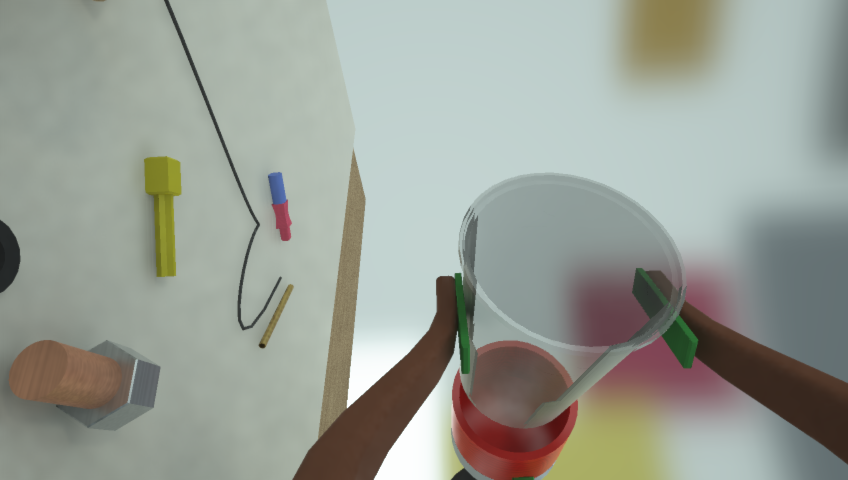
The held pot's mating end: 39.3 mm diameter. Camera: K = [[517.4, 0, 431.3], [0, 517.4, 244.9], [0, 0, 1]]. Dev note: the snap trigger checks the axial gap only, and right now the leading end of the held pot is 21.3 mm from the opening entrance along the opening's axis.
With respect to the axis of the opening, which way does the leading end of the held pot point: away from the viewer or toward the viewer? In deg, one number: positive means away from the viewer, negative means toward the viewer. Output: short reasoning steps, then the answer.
If it were straight, the held pot would be seen about 26° from end-on
It's seen about 29° from end-on
Its rear end leans 29 - 26 = 3° away from the viewer, so its leading end points toward the viewer
Answer: -3

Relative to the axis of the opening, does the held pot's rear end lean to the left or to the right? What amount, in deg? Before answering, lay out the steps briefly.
Leading end at x=515, y=372
50 mm back along its center line: x=553, y=290
If it were straight, that would be at x=535, y=291
The difference has a component of 17.6 px to the right
At about 3.77 px/mm, that's 17.6 / 3.77 = 4.7 mm
Its rear end leans asin(4.7 / 50) = 5° that way, so its leading end points to the left
Answer: Right, 5°

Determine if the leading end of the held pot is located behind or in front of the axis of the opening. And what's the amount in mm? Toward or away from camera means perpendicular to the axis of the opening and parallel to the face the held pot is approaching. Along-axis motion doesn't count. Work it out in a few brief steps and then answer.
Leading end at x=515, y=372, opening at x=514, y=395
Gap along the axis ≈ 21.3 mm
Pushed straight in, it lands at x=509, y=396
Its miss has a component of 2.1 px toward the viewer
Scale that way ≈ 2.48 px/mm
Offset = 2.1 / 2.48 = 0.8 mm
Answer: In front, 0.8 mm

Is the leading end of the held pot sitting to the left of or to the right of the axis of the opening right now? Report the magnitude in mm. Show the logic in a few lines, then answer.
Leading end at x=515, y=372, opening at x=514, y=395
Gap along the axis ≈ 21.3 mm
Pushed straight in, it lands at x=509, y=396
Its miss has a component of 4.2 px to the left
Scale that way ≈ 2.71 px/mm
Offset = 4.2 / 2.71 = 1.5 mm
Answer: Left, 1.5 mm
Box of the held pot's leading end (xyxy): [459, 323, 571, 428]
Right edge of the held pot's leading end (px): x=571, y=390
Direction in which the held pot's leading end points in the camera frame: [-0.08, 0.63, 0.77]
